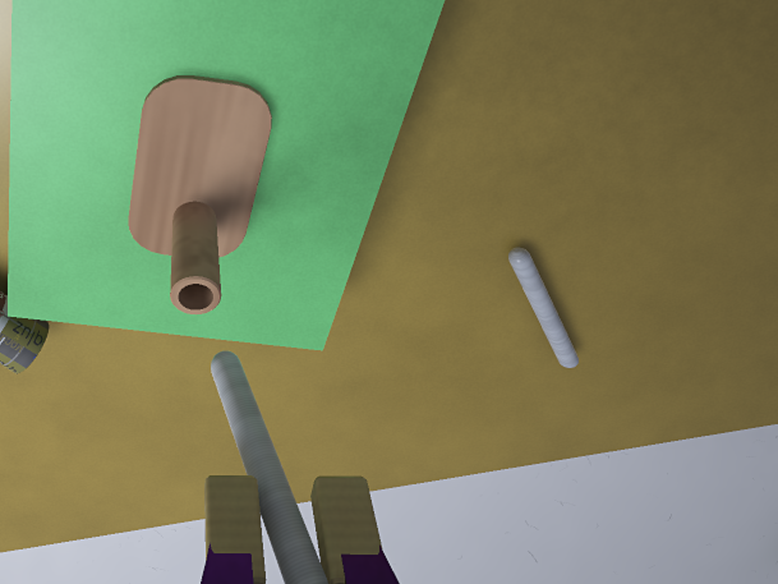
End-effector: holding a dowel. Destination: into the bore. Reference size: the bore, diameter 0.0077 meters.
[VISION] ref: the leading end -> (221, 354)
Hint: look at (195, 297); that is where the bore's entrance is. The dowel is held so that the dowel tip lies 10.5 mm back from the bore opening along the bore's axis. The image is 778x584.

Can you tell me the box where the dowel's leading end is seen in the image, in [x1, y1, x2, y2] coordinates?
[214, 349, 227, 359]
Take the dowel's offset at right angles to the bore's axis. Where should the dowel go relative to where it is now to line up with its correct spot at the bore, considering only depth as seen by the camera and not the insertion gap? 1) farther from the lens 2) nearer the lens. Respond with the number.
2
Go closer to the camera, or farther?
Closer.
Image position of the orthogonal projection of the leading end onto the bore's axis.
(196, 335)
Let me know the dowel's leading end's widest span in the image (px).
14 px
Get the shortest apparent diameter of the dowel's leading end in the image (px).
8 px
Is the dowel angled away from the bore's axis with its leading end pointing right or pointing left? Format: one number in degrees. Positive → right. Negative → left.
-15.3
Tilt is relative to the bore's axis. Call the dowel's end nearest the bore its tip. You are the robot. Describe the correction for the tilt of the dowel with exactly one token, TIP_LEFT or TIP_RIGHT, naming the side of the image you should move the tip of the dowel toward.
TIP_RIGHT
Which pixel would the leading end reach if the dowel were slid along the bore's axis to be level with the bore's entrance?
(219, 315)
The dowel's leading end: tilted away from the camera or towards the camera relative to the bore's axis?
Towards
